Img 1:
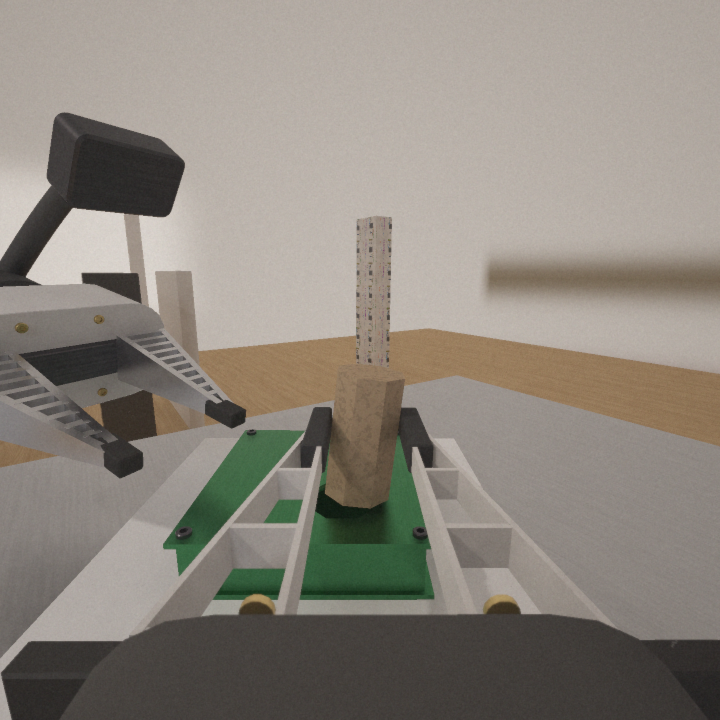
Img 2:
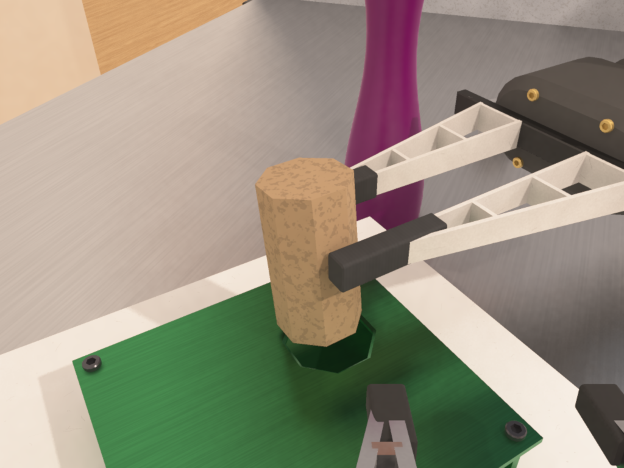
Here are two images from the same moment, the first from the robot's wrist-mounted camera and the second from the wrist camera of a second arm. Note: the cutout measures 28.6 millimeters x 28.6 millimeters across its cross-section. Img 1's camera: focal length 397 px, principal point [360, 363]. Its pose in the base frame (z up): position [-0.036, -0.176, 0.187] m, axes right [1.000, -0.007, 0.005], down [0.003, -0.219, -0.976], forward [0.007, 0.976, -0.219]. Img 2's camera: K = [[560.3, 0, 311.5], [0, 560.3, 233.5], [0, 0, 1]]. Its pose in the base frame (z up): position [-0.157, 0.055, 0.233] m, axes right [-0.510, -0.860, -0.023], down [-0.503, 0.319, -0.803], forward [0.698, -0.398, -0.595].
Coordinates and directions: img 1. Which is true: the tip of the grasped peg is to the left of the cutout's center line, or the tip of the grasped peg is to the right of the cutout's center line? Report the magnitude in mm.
6.1 mm right

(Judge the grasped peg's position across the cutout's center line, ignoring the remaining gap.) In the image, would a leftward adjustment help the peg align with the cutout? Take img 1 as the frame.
Yes

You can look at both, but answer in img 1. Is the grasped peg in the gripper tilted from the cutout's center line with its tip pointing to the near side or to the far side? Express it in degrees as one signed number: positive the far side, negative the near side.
-1
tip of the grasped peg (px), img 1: [356, 489]
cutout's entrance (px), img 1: [343, 498]
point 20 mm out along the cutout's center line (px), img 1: [342, 456]
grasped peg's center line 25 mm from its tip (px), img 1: [363, 437]
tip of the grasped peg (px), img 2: [319, 317]
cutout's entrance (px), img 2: [329, 336]
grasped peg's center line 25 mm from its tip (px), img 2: [313, 258]
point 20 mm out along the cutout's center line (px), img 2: [329, 293]
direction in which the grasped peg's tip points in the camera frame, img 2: [0.09, 0.85, 0.52]
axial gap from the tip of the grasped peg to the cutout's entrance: 4.0 mm
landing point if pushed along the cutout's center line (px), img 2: [319, 325]
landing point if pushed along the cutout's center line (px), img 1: [356, 497]
